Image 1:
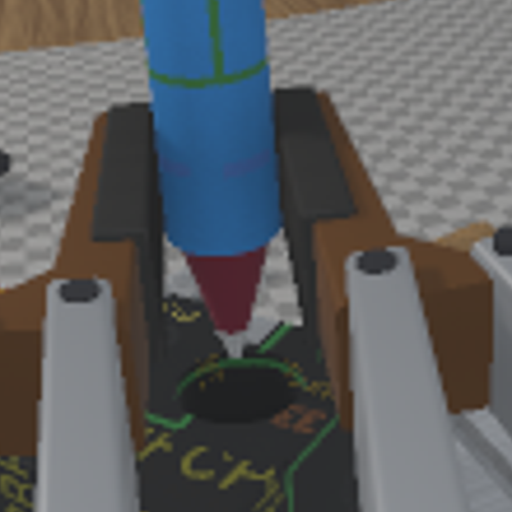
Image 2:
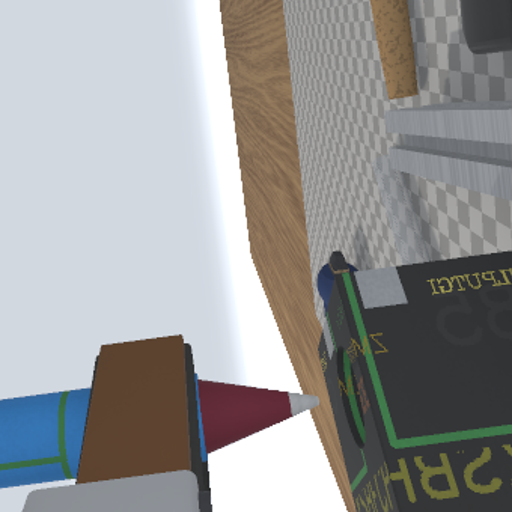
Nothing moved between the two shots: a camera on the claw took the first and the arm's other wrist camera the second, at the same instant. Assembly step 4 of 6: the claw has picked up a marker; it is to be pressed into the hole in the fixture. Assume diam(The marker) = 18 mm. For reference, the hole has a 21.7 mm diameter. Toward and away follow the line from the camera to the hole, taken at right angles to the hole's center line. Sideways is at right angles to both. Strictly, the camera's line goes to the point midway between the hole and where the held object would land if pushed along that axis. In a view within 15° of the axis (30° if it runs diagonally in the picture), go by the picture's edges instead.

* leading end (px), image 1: (235, 355)
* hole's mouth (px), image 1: (239, 386)
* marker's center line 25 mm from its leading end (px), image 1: (224, 233)
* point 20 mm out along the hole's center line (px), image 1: (230, 294)
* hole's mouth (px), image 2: (349, 395)
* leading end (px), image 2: (318, 400)
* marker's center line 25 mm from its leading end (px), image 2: (207, 415)
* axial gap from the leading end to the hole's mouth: 7.1 mm
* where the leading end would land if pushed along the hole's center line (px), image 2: (349, 396)
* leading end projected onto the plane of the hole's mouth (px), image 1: (238, 386)
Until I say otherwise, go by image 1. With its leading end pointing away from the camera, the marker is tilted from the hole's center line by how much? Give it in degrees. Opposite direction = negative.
0
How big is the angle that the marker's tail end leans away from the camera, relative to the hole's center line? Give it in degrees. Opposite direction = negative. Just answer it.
0
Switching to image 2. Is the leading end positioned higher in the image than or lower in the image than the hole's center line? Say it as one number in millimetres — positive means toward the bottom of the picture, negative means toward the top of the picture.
+0.1
